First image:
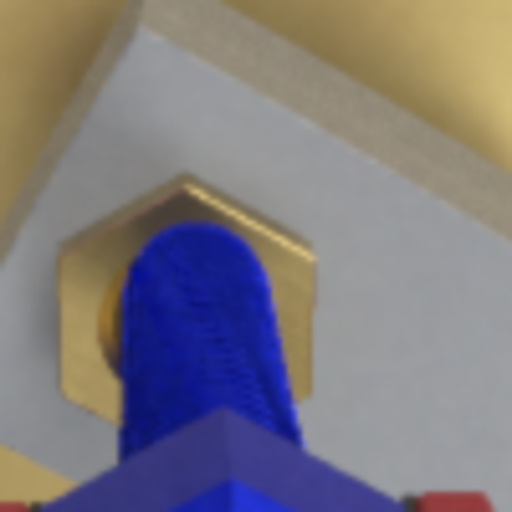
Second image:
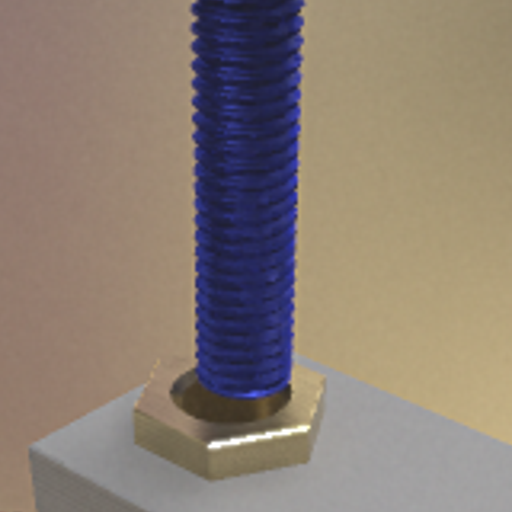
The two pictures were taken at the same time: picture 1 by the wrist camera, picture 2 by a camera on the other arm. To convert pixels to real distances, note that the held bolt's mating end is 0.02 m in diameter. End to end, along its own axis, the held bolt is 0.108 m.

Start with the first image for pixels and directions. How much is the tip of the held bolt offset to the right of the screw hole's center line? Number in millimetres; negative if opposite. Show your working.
Leading end at (196, 289), screw hole at (185, 328)
Gap along the axis ≈ 0.4 mm
Pushed straight in, it lands at (196, 289)
Its miss has a component of 10.7 px to the right
Scale that way ≈ 7.29 px/mm
Offset = 10.7 / 7.29 = 1.5 mm
So: 1.5
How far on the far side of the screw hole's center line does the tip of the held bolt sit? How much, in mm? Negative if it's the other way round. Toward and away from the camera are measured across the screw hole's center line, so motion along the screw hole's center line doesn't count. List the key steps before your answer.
The first image: leading end at (196, 289), screw hole at (185, 328)
The second image: leading end at (244, 376), screw hole at (231, 391)
Let g be the gap along the axis, d the offset away from the first image's camera, and s the offset to the right in the first image
s ≈ 1.5 mm
In the first image it looks -5.3 mm out along the axis: 0.32 g + 0.95 d - 0.01 s = -5.3
In the second image it looks 3.0 mm out along the axis: 0.86 g - 0.5 d - 0.12 s = 3.0
Solving: g = 0.4 mm, d = -5.7 mm
So: -5.7
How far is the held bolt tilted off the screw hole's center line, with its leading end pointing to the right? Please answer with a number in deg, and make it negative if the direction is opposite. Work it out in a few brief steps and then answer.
Leading end at (196, 289)
50 mm back along its center line: (207, 424)
If it were straight, that would be at (197, 425)
The difference has a component of 10.2 px to the right
At about 9.11 px/mm, that's 10.2 / 9.11 = 1.1 mm
Its rear end leans asin(1.1 / 50) = 1° that way, so its leading end points to the left
So: -1
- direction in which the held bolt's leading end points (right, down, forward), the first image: [-0.02, -0.44, 0.90]
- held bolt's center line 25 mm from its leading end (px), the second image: (245, 263)
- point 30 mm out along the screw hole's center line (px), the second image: (228, 253)
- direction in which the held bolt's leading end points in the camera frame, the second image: [-0.05, 0.79, 0.61]
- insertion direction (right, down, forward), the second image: [-0.03, 0.79, 0.61]
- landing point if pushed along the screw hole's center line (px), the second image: (244, 378)
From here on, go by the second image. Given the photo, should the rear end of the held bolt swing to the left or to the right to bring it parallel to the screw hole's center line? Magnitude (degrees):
1 deg left
